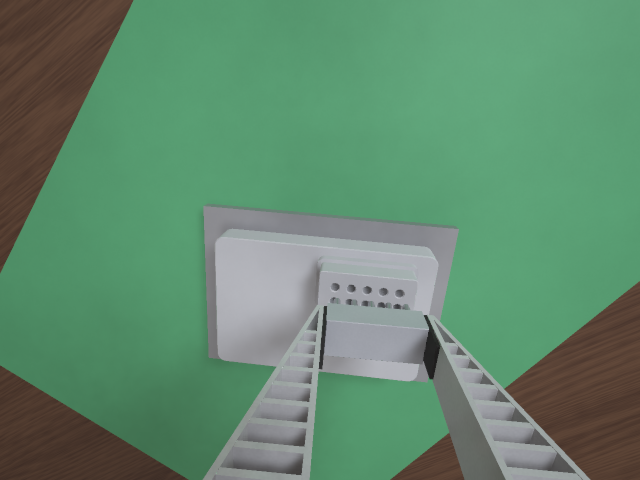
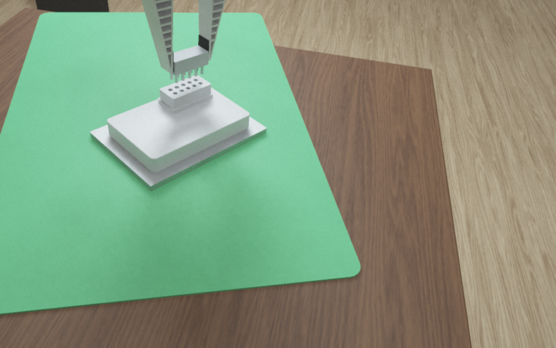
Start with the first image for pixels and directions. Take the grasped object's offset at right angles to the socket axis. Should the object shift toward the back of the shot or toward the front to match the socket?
Toward the front
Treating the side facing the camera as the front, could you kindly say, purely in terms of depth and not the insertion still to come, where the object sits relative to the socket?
Behind it
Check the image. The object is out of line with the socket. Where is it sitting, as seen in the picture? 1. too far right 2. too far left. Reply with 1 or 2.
1
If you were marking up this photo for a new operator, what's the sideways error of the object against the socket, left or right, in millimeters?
Right, 1 mm
